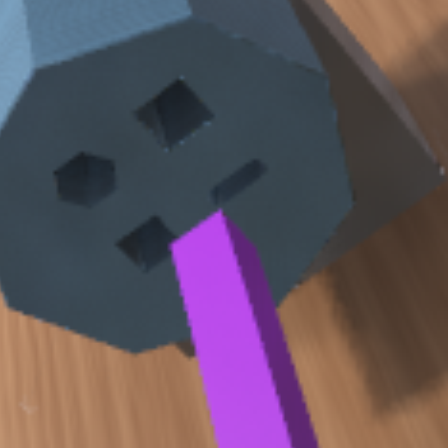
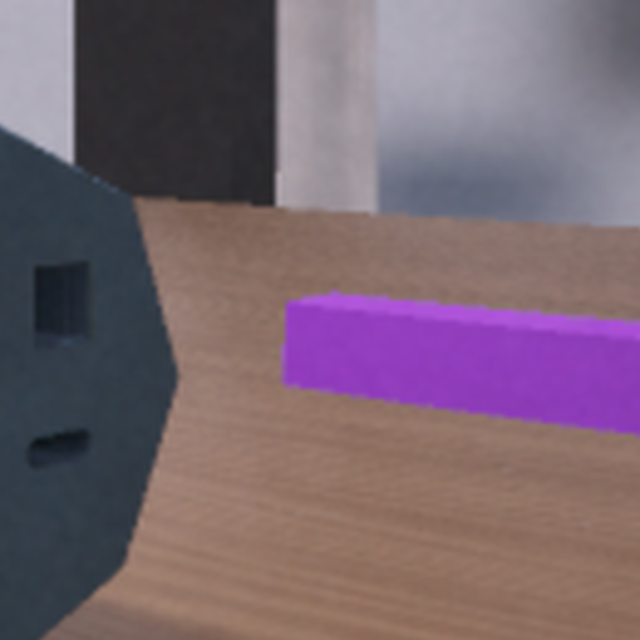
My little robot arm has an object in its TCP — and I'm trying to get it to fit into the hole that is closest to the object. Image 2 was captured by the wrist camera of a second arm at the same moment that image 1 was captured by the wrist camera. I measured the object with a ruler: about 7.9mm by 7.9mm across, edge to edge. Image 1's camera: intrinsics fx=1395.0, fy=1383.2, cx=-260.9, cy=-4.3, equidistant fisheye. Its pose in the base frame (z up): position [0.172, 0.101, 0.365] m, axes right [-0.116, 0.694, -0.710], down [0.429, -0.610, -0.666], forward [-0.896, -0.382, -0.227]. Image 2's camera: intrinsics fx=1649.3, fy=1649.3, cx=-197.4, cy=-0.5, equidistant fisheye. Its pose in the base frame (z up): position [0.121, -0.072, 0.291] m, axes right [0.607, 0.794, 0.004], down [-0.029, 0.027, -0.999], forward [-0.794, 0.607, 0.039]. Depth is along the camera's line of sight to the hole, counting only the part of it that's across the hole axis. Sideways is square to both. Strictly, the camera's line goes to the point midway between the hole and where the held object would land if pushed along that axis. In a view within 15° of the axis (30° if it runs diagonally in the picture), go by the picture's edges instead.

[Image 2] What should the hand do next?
It's lined up and straight, so push it straight in.
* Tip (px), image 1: [212, 244]
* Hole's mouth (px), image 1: [174, 115]
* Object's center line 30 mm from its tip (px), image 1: [257, 401]
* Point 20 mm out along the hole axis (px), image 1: [196, 190]
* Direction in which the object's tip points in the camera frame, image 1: [0.11, -0.43, 0.90]
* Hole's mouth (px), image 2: [62, 304]
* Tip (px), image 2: [306, 338]
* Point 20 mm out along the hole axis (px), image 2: [205, 324]
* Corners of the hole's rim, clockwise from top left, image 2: [35, 268], [90, 261], [89, 339], [34, 348]
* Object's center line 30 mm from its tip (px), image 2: [585, 371]
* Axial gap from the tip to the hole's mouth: 32.7 mm
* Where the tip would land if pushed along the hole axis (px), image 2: [62, 305]
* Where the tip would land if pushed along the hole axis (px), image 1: [174, 115]
